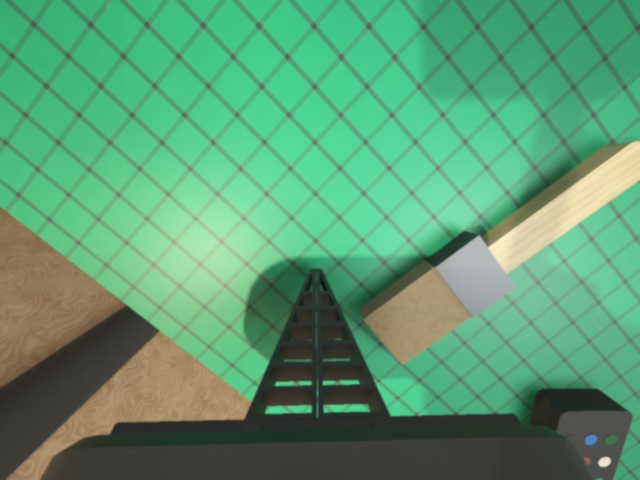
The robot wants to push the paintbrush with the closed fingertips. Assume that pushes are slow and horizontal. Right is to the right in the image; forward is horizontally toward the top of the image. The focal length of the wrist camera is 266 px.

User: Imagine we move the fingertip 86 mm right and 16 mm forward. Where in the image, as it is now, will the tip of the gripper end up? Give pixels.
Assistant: (482, 243)

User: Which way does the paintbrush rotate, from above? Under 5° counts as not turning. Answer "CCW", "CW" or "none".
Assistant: none
